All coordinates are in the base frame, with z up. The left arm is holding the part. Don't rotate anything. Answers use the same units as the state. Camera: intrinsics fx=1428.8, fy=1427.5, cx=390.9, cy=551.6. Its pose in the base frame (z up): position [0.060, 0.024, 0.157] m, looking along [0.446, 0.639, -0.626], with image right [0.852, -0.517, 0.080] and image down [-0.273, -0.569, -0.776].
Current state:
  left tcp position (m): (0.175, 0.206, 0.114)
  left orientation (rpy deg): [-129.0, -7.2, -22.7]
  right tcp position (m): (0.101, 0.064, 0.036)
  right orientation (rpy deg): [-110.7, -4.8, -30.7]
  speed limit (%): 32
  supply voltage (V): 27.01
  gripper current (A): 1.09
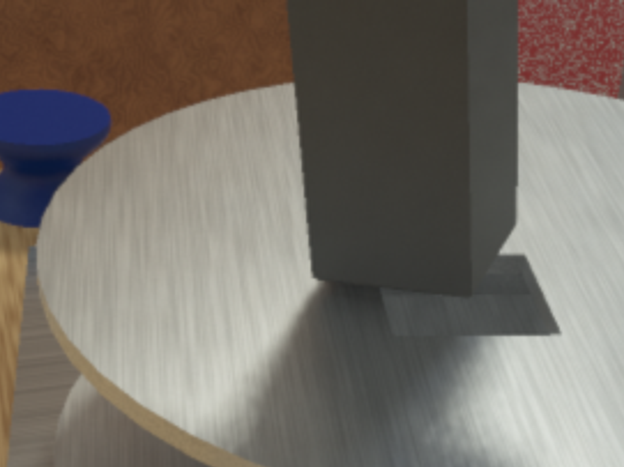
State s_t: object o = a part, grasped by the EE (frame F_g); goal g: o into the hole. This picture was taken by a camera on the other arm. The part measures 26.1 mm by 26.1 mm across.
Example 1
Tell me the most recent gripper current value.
1.09 A
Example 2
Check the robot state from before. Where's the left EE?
(0.175, 0.206, 0.114)
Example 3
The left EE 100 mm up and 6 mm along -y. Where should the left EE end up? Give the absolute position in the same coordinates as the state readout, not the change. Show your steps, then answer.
Now at (0.175, 0.206, 0.114)
Move by (0.000, -0.006, 0.100)
x: 0.175 + 0.000 = 0.175
y: 0.206 - 0.006 = 0.200
z: 0.114 + 0.100 = 0.214
So: (0.175, 0.200, 0.214)
